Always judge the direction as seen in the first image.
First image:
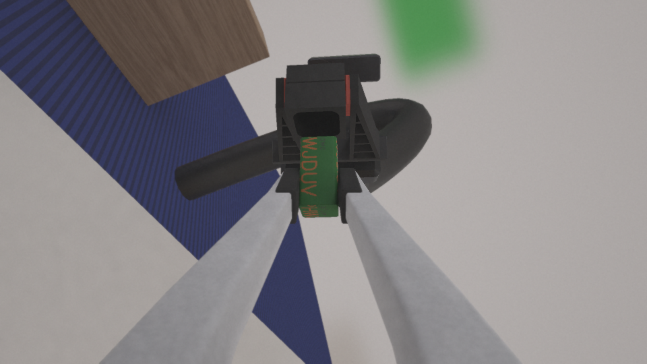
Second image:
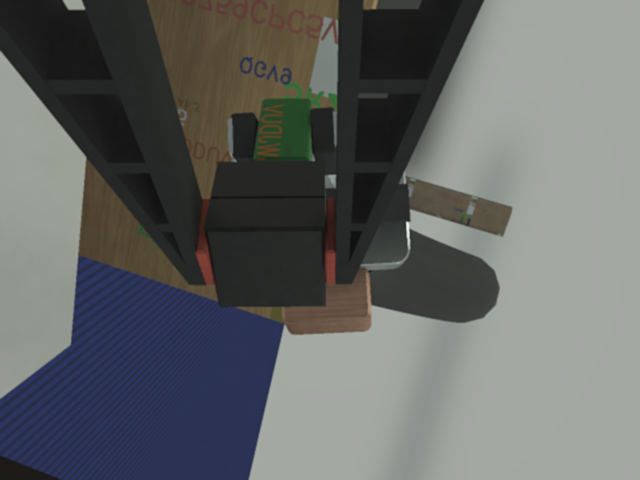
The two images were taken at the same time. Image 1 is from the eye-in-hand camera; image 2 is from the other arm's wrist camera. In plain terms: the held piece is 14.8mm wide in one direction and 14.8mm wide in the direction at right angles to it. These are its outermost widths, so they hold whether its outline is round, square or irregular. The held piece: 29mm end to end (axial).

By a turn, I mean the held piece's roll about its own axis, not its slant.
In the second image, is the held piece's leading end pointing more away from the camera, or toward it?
toward
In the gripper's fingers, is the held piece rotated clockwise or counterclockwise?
counterclockwise
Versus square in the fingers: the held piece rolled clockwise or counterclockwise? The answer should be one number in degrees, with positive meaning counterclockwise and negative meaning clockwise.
+4
